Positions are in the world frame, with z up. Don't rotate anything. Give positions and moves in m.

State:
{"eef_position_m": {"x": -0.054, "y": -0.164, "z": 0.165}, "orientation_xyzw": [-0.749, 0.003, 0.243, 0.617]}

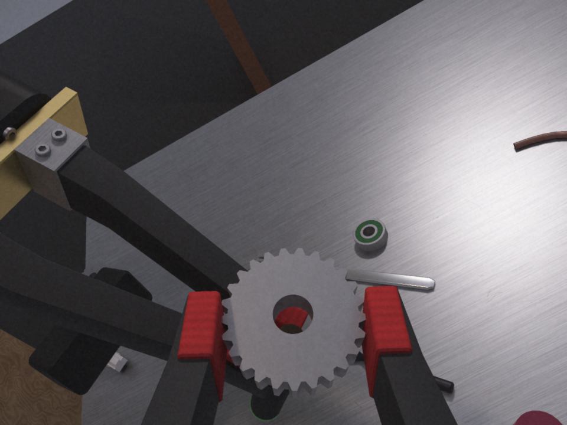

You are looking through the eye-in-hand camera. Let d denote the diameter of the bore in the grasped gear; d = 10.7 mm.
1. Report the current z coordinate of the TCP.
0.165
